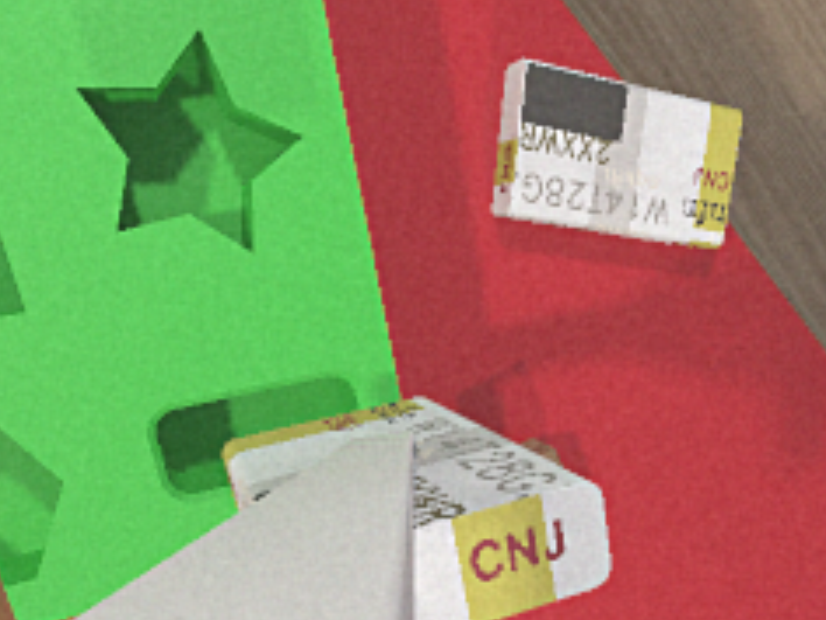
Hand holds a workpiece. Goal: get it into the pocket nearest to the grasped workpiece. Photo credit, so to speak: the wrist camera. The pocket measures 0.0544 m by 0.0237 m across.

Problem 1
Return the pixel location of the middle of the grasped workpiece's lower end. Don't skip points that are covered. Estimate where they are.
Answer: x=336, y=454

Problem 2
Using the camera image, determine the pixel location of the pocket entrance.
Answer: x=265, y=435

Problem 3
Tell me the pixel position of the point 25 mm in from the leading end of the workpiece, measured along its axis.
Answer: x=362, y=479

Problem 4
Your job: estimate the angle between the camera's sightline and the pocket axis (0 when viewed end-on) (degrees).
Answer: 12.8°

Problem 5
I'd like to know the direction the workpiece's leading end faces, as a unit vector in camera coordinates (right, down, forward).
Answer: [-0.40, -0.27, 0.88]

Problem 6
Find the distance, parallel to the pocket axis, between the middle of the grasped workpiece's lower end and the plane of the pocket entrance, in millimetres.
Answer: Hard to tell when looking along the axis: about 33 to 59 mm. A side view would help.

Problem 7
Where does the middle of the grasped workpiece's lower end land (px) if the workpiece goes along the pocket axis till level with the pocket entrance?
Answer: x=299, y=416

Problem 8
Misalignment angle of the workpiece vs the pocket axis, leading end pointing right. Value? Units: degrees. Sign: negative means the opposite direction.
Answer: -0.1

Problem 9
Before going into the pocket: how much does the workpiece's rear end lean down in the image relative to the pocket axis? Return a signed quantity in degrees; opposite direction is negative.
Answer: -0.1

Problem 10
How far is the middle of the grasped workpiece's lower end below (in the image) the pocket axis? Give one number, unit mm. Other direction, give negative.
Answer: -4

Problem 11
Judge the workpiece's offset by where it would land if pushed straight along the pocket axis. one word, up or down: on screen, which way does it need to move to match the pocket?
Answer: down
